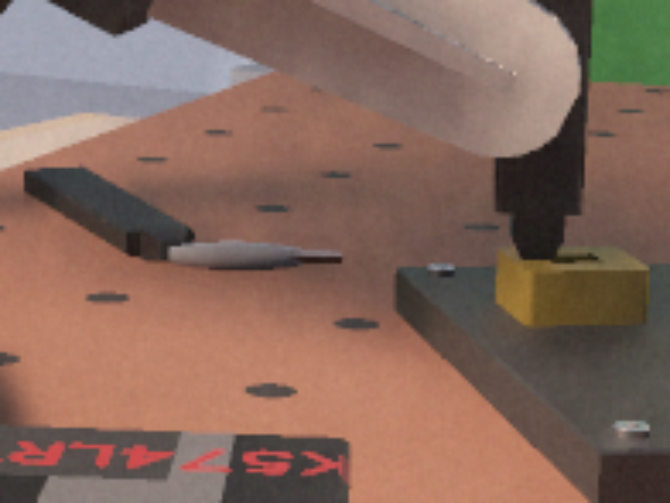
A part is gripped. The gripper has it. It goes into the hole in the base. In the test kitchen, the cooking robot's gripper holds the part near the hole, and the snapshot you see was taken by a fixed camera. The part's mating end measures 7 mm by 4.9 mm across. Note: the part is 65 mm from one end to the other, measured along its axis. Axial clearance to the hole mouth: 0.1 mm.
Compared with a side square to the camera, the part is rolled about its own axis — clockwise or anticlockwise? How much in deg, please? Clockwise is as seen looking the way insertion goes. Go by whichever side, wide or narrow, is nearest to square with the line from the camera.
Hard to tell from this view: somewhere between 10° clockwise and 22° anticlockwise. A closer look or another angle would help.
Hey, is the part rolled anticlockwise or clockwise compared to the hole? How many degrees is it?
Hard to tell from this view: probably between 21° clockwise and 11° anticlockwise. A closer look or another angle would help.
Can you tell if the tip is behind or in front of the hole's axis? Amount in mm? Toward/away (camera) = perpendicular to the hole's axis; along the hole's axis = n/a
Hard to tell from this view: somewhere between 7.0 mm in front and 3.0 mm behind. A closer look or another angle would help.
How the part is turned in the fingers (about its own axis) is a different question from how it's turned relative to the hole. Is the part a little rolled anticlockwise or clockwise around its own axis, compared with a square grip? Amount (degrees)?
Can't tell exactly from this view: probably between 2° clockwise and 29° anticlockwise. A closer look or another angle would help.
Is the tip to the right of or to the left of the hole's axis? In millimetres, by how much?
5.0 mm left
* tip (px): (535, 258)
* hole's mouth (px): (572, 258)
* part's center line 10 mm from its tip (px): (538, 185)
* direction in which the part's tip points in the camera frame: [-0.03, 0.99, 0.14]
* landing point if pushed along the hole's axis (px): (535, 259)
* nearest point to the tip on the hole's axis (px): (572, 257)
